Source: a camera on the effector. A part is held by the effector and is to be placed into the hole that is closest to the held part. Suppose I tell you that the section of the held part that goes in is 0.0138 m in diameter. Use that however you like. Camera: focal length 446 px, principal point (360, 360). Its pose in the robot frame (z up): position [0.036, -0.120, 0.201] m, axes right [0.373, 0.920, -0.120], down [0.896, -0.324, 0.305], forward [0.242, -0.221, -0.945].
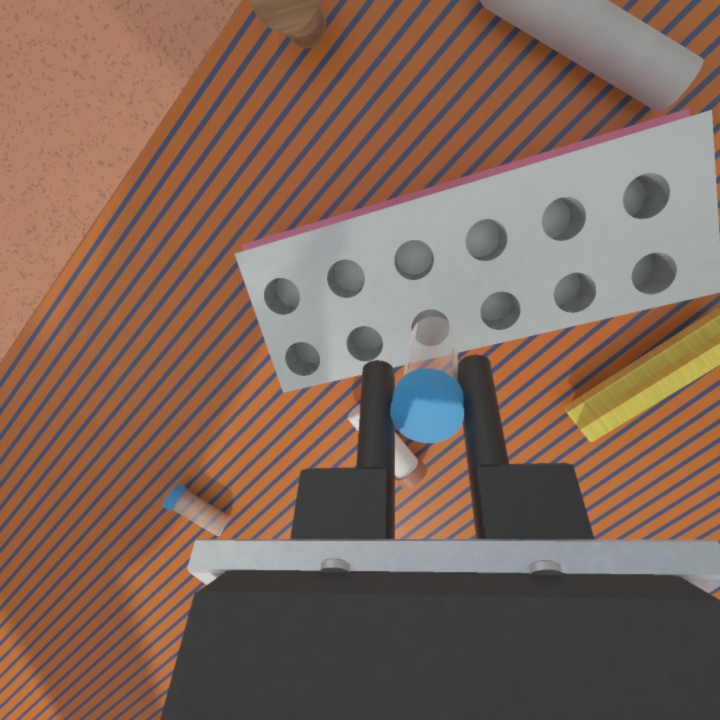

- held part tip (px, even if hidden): (434, 335)
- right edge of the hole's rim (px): (449, 328)
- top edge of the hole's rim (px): (431, 309)
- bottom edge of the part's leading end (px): (433, 353)
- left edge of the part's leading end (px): (414, 334)
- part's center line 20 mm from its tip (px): (431, 368)
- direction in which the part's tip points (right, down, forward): [0.19, -0.48, 0.86]
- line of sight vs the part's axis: 25.8°
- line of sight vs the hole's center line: 13.8°
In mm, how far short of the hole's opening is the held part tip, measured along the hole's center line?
Can't tell exactly when looking along the axis: about 41 to 61 mm. A look from the side would help.
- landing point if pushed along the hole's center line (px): (430, 306)
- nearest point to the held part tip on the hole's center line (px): (434, 363)
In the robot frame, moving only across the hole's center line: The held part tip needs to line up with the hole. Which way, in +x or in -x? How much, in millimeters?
8.4 mm +x
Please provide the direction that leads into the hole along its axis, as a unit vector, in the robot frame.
[0.00, 0.00, -1.00]
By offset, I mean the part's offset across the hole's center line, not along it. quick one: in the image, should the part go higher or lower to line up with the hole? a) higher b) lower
b
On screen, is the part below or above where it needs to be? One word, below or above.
above
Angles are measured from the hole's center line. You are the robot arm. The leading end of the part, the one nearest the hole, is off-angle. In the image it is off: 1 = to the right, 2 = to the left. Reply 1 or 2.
1
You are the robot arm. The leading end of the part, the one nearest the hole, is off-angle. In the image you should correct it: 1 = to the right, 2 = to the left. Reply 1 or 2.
2
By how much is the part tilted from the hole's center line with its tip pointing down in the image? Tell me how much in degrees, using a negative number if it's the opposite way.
-11.2
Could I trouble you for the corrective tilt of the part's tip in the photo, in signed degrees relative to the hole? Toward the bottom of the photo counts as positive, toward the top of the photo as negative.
+11.2°
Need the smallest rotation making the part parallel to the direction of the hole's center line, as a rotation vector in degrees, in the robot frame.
[-8, -9, 0]
